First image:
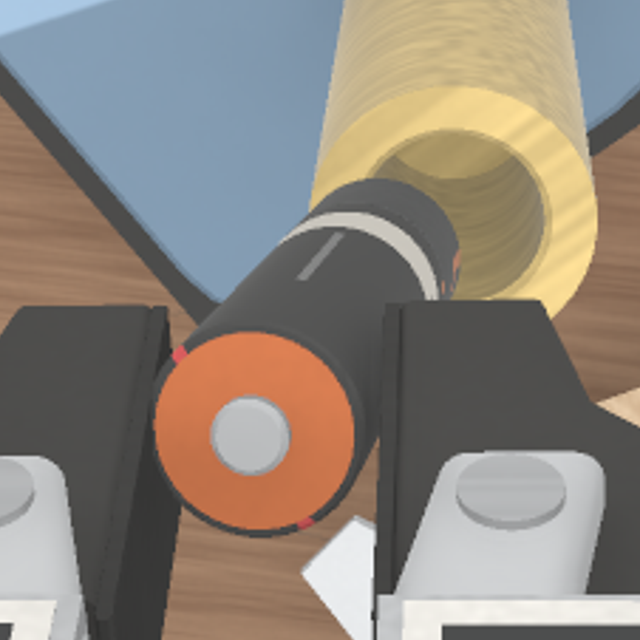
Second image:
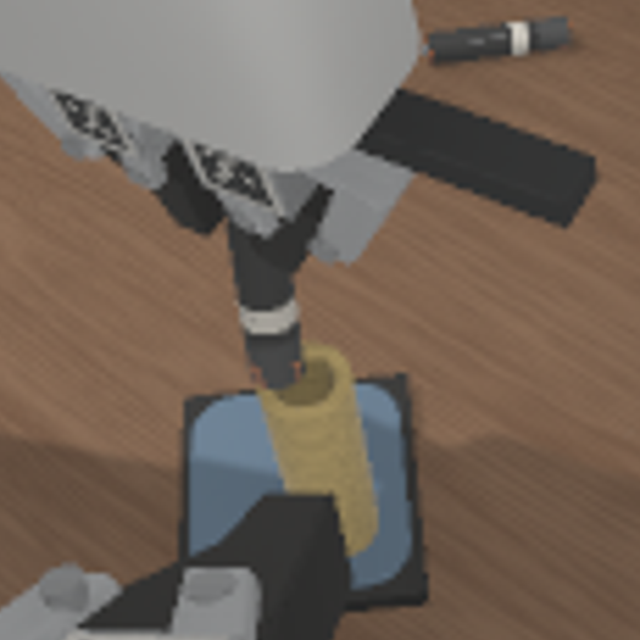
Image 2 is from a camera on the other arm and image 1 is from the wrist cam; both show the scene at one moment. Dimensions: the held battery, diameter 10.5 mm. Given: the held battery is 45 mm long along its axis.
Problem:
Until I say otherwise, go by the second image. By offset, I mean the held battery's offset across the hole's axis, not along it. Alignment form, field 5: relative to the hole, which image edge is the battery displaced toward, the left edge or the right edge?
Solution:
Left edge
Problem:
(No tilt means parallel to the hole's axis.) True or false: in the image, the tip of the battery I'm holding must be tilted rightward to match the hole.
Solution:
True
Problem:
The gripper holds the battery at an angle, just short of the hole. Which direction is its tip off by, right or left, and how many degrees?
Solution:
Left, 4 degrees
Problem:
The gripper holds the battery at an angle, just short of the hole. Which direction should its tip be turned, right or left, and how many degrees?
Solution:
Right, 4 degrees
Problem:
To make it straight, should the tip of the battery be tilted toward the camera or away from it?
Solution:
The tip should be tilted 12° away from the camera.
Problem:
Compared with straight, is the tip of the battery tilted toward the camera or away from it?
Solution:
The tip is tilted 12° toward the camera.
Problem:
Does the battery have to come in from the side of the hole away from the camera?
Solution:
Yes
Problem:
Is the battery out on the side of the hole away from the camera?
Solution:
Yes
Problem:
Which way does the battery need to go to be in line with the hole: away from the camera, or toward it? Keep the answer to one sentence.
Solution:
It needs to go toward the camera.
